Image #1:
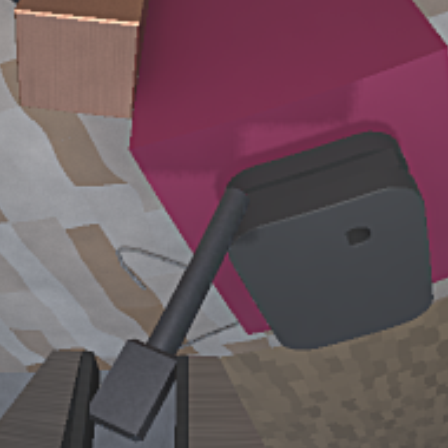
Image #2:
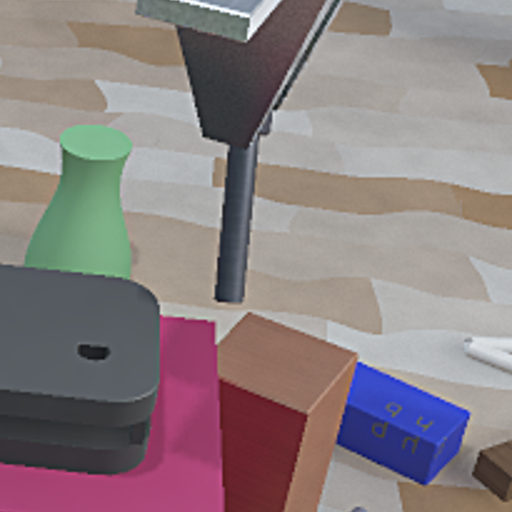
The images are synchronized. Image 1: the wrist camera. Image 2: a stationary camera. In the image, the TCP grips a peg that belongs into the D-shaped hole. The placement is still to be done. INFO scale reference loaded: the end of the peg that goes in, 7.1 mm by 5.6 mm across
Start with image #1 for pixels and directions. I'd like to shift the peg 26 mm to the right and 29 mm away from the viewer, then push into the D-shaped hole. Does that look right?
No. Swing the peg's back end 27° to the right and 6° toward the viewer, pivoting on its tip. Roll it 21° anticlockwise, as seen from its back end. Then make that move, and push it straight in.
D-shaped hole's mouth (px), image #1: [356, 237]
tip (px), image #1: [235, 195]
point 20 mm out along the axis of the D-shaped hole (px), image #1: [374, 299]
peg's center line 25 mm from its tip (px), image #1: [189, 290]
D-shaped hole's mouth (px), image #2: [93, 350]
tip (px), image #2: [228, 301]
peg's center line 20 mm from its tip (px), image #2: [236, 218]
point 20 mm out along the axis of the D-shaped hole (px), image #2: [104, 278]
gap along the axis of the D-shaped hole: 2 mm
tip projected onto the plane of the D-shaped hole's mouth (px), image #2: [226, 309]
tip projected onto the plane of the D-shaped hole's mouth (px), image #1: [235, 187]
